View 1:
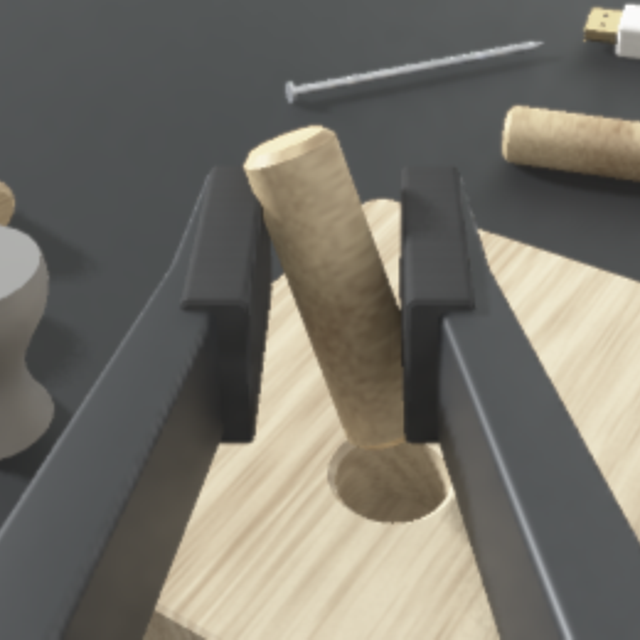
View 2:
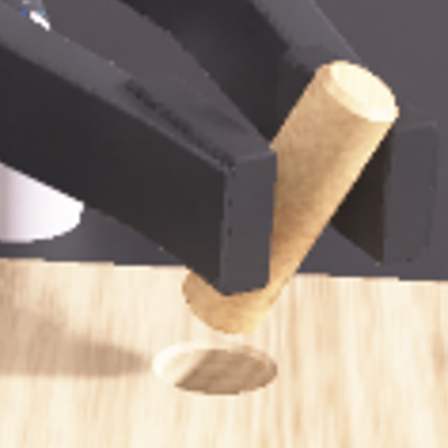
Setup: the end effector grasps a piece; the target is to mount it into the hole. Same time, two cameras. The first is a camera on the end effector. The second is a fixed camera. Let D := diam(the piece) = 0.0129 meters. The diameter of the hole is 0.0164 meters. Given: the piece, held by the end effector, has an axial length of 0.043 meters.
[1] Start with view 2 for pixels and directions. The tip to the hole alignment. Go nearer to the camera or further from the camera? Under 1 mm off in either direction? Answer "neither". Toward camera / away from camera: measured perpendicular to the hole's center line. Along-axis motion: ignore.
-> neither
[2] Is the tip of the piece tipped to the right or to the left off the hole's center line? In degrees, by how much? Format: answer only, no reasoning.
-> Left, 26 deg
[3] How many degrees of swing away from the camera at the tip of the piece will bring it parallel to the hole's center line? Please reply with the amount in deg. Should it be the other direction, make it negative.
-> -5
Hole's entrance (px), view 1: (392, 473)
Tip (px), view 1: (393, 429)
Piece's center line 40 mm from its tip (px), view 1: (293, 160)
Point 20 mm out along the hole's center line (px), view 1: (394, 360)
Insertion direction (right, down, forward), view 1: [0.00, 0.90, 0.44]
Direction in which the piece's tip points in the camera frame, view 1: [0.34, 0.93, 0.12]
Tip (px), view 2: (216, 311)
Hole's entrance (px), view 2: (215, 367)
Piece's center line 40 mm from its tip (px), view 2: (352, 100)
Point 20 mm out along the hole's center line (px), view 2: (222, 243)
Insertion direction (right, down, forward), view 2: [-0.02, 0.87, 0.48]
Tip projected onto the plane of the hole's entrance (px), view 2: (213, 365)
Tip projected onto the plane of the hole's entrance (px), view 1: (393, 476)
